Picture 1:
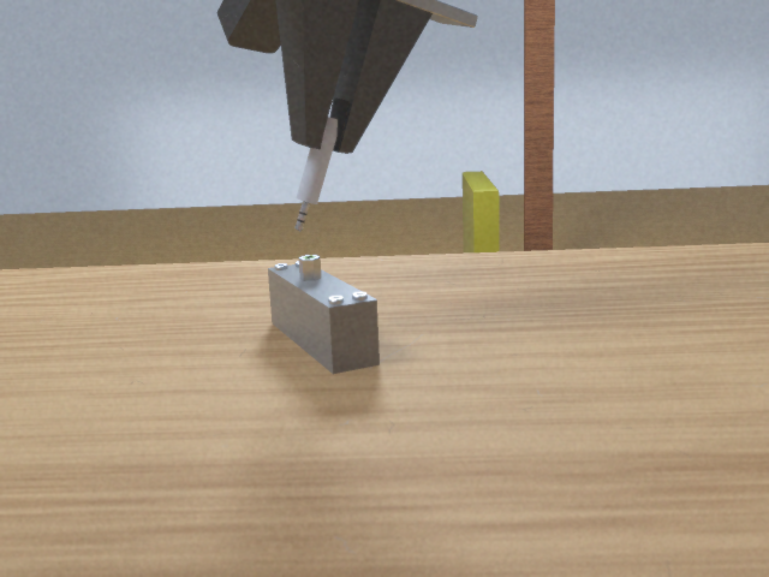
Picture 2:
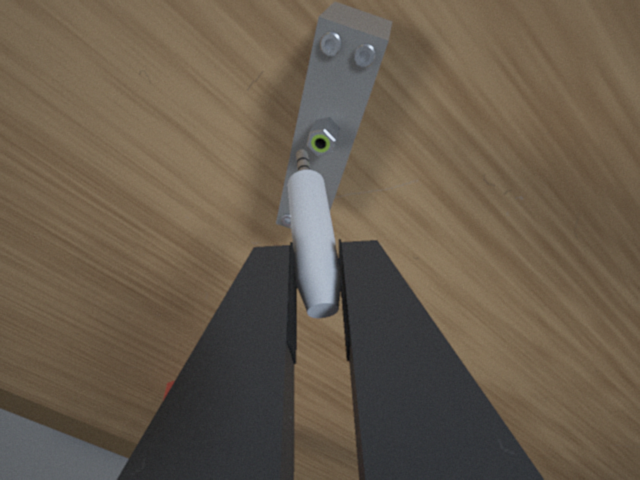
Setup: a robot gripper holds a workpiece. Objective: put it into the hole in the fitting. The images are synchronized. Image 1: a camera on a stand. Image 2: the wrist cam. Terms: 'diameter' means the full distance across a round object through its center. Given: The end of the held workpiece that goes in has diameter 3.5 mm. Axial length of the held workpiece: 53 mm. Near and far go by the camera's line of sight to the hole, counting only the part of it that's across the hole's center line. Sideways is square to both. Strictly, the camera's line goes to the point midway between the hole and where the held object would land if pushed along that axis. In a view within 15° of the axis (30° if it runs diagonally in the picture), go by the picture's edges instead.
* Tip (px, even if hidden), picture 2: (301, 153)
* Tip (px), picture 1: (298, 230)
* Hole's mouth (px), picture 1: (309, 257)
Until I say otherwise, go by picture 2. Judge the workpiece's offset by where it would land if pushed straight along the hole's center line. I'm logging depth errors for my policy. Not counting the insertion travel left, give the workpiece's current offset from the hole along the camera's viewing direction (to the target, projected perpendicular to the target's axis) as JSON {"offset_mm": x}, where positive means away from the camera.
{"offset_mm": -1.2}
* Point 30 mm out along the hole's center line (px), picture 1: (305, 192)
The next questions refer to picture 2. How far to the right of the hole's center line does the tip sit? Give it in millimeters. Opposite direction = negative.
-4.1
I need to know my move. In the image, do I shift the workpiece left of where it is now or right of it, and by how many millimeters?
Right of it, 4.1 mm
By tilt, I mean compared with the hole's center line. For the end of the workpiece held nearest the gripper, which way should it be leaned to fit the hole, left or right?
left
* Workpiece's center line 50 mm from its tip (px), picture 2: (321, 298)
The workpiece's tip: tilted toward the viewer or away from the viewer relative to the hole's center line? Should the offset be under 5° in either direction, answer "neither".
neither
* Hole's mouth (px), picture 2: (320, 143)
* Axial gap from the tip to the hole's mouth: 12.7 mm
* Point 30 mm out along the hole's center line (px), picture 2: (299, 194)
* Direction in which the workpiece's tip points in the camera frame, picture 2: [-0.12, -0.77, 0.62]
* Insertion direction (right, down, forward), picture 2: [0.18, -0.66, 0.73]
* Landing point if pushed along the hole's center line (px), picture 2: (310, 134)
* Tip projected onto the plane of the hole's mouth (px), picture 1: (300, 257)
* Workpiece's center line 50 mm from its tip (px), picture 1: (328, 123)
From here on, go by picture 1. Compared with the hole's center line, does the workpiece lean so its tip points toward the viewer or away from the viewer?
Toward
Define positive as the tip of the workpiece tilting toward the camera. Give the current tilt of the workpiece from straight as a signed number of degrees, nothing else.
2
